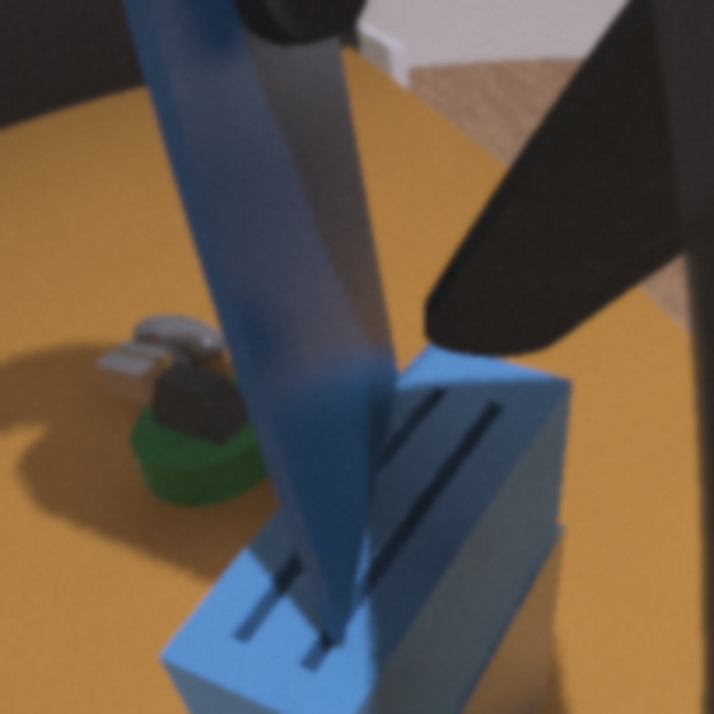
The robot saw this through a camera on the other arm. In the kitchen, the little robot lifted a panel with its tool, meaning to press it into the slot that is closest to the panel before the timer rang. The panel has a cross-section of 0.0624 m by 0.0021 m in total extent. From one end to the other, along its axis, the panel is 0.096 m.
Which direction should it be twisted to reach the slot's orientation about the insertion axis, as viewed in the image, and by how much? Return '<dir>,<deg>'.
clockwise,22
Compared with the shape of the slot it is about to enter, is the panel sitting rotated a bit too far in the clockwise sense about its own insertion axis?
No
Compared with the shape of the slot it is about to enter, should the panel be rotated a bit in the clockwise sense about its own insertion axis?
Yes
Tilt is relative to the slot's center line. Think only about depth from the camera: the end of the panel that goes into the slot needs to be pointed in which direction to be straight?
Away from the camera
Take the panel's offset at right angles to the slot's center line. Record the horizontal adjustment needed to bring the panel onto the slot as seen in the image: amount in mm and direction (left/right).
3 mm left
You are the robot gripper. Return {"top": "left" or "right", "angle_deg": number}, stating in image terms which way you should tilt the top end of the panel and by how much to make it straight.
{"top": "right", "angle_deg": 5}
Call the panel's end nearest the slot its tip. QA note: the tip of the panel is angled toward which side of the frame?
Right
